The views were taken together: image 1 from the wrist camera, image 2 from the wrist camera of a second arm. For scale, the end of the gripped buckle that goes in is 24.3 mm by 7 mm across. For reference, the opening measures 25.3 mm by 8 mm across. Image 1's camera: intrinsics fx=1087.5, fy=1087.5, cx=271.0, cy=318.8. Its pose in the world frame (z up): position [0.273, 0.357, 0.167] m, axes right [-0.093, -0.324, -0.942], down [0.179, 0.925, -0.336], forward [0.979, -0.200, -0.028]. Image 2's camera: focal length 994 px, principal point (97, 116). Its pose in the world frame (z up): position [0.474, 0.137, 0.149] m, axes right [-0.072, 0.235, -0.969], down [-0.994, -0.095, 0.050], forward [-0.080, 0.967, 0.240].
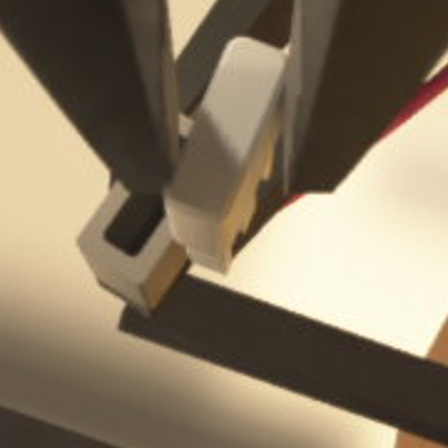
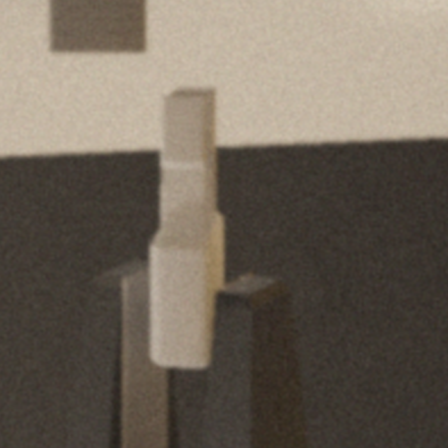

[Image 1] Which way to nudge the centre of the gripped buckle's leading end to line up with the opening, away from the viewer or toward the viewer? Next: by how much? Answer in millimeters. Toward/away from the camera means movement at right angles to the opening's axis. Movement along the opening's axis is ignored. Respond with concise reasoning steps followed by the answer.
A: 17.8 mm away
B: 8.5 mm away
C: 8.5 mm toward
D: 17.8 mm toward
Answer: Image 1: tip at (231, 215), opening at (155, 194)
Image 2: tip at (190, 91), opening at (97, 49)
Let g be the gap along the axis, d the offset away from image 1's camera, and s the offset to the right in image 1
s ≈ 13.4 mm
In image 1 it looks -7.0 mm out along the axis: 0.32 g + 0.94 d - 0.09 s = -7.0
In image 2 it looks 7.1 mm out along the axis: 1.0 g + 0.02 d + 0.02 s = 7.1
Solving: g = 7.0 mm, d = -8.5 mm
Answer: B
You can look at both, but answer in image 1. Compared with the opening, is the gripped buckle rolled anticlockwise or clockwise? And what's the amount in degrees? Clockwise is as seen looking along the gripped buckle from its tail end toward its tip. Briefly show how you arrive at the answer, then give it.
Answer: Across its tip, its midline runs from (213, 208) to (249, 222)
Matched to the opening, that would run from (215, 205) to (247, 225)
So it's rolled about 11° anticlockwise
Answer: Anticlockwise, 11°
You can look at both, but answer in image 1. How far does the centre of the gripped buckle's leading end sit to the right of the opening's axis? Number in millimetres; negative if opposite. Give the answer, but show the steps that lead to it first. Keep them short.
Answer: Tip at (231, 215), opening at (155, 194)
Gap along the axis ≈ 7.0 mm
Pushed straight in, it lands at (232, 226)
Its miss has a component of 71.2 px to the right
Scale that way ≈ 5.33 px/mm
Offset = 71.2 / 5.33 = 13.4 mm
Answer: +13.4
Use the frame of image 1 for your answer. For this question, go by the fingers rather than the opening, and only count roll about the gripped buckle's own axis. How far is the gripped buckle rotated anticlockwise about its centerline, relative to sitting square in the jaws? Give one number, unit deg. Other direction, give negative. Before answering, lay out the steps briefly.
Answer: Across its tip, its midline runs from (213, 208) to (249, 222)
Square in the fingers, that would run from (212, 215) to (250, 215)
So it's rolled about 22° clockwise
Answer: -22
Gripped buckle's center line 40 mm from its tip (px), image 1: (228, 133)
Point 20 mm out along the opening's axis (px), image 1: (145, 157)
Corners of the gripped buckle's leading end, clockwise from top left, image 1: (236, 155), (271, 169), (226, 276), (190, 262)
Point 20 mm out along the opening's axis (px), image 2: (97, 166)
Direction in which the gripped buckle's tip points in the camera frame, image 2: [0.00, -1.00, -0.10]
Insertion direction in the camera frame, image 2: [0.00, -1.00, -0.10]
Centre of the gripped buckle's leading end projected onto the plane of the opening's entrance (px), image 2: (191, 50)
